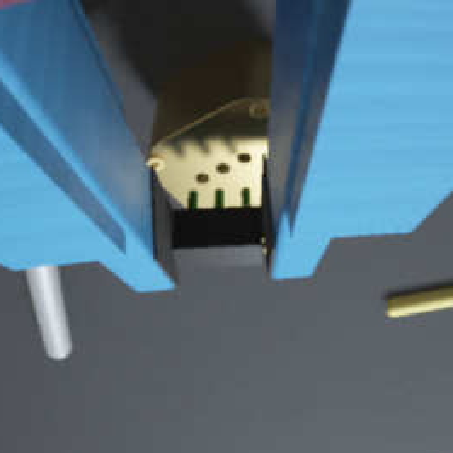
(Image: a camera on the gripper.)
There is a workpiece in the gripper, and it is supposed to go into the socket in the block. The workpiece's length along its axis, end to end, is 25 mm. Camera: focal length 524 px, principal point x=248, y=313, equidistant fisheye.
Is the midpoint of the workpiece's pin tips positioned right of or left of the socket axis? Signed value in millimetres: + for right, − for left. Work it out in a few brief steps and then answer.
Leading end at x=219, y=191, socket at x=222, y=168
Gap along the axis ≈ 10.1 mm
Pushed straight in, it lands at x=219, y=169
Its miss has a component of 3.1 px left
Scale that way ≈ 3.16 px/mm
Offset = 3.1 / 3.16 = 1.0 mm
Answer: -1.0
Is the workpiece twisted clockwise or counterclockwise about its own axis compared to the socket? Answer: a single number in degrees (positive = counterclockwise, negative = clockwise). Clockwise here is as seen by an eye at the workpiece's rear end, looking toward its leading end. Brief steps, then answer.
Across its leading end, its midline runs from x=188, y=193 to x=250, y=190
Matched to the socket, that would run from x=194, y=203 to x=245, y=179
So it's rolled about 29° clockwise
Answer: -29
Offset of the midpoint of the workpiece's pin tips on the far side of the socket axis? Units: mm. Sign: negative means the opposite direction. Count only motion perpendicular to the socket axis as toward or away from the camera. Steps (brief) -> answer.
Leading end at x=219, y=191, socket at x=222, y=168
Gap along the axis ≈ 10.1 mm
Pushed straight in, it lands at x=219, y=169
Its miss has a component of 1.0 px farther from the camera
Scale that way ≈ 2.31 px/mm
Offset = 1.0 / 2.31 = 0.4 mm
Answer: 0.4
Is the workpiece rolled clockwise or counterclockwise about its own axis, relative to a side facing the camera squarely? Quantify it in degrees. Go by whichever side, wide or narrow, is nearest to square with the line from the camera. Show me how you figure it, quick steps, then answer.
Across its leading end, its midline runs from x=188, y=193 to x=250, y=190
Square to the camera, that would run from x=188, y=191 to x=250, y=192
So it's rolled about 6° counterclockwise
Answer: 6° counterclockwise
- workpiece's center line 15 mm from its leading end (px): x=218, y=228
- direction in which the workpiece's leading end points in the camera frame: [-0.02, -0.85, 0.53]
